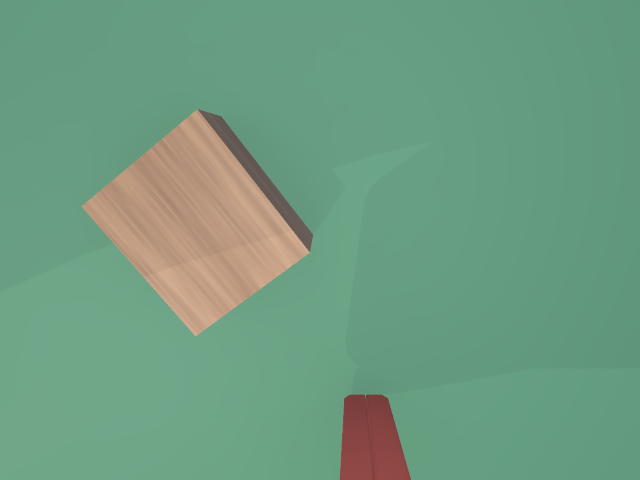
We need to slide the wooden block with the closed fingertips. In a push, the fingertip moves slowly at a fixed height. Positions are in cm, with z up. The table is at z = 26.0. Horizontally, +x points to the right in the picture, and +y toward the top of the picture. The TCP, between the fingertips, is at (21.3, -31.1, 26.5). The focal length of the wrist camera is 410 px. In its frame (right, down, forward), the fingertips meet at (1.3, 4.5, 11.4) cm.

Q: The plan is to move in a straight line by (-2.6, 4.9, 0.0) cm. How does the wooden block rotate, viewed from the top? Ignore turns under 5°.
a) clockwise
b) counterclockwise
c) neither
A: b

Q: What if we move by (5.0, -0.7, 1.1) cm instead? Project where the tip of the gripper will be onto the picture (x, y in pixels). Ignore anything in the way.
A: (565, 455)

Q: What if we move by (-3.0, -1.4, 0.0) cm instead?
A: (258, 442)
